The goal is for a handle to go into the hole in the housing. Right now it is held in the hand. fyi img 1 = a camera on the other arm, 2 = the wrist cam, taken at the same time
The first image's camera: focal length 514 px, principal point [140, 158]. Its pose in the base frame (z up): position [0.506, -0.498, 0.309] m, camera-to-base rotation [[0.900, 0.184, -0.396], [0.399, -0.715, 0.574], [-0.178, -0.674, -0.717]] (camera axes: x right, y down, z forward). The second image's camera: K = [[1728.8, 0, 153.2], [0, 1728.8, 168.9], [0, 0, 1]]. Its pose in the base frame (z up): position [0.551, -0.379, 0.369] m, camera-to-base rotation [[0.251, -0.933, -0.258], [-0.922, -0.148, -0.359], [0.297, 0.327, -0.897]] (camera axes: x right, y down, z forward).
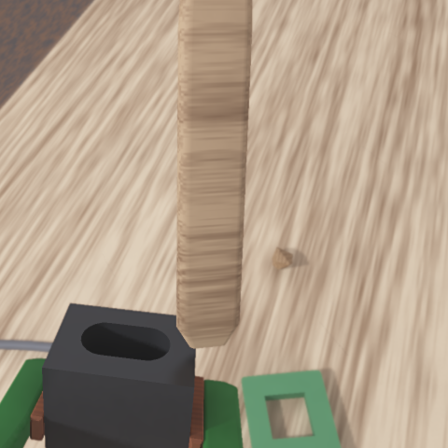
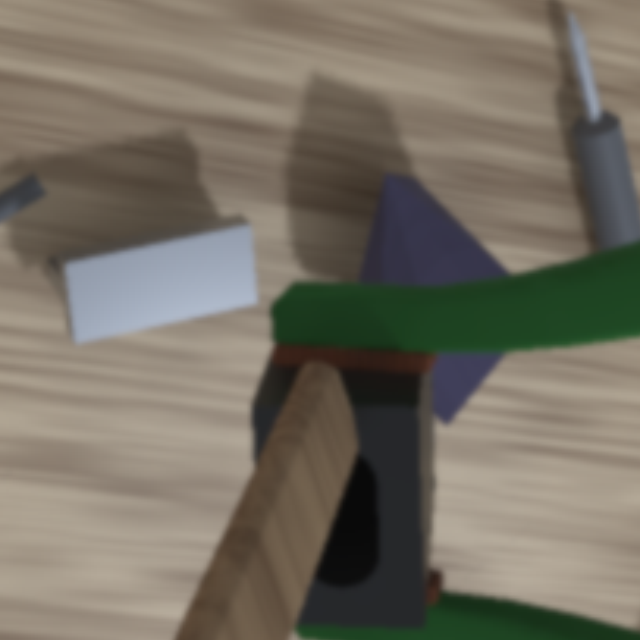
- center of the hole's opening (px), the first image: [125, 340]
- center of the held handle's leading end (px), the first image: [207, 343]
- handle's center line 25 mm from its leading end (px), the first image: [210, 208]
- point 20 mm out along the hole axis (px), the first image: [128, 242]
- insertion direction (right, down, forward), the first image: [-0.04, 0.94, 0.35]
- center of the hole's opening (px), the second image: [338, 518]
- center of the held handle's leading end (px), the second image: [335, 395]
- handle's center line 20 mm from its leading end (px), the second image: [299, 480]
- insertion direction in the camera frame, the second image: [0.18, -0.22, 0.96]
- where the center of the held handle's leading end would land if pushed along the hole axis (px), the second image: [336, 389]
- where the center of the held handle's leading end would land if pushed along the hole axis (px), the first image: [206, 351]
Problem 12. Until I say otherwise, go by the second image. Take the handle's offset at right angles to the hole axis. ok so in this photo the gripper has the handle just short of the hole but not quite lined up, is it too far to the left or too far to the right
too far to the left
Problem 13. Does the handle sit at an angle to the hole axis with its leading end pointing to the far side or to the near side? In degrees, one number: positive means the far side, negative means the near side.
-5
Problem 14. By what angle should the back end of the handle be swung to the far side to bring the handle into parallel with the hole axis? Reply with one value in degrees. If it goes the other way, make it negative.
-5
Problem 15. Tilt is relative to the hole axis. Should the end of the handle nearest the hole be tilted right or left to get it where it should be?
left
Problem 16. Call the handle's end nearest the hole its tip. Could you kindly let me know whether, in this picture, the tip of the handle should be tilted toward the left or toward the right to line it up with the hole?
The tip should be tilted toward the left.
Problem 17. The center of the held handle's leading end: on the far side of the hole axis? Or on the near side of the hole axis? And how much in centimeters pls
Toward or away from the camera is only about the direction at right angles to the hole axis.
1.41 cm to the near side
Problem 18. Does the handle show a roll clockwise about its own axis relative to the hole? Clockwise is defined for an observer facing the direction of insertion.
no
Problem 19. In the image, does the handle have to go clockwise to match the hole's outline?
Yes.
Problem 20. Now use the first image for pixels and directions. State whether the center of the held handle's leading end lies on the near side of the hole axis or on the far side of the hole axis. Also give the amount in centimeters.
0.09 cm to the near side
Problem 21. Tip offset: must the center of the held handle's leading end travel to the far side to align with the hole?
yes
